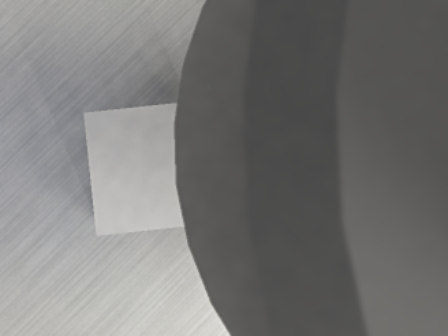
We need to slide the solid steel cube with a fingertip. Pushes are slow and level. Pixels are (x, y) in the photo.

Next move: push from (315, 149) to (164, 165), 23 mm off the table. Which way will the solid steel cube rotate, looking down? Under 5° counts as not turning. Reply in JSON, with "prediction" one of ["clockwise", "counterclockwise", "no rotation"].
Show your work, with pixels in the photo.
In the photo, it goes mostly left.
The center of mass is at (147, 166).
The push's line passes through the center of mass.
Pushing left, through the center of mass, slides it with almost no turn.
Answer: {"prediction": "no rotation"}
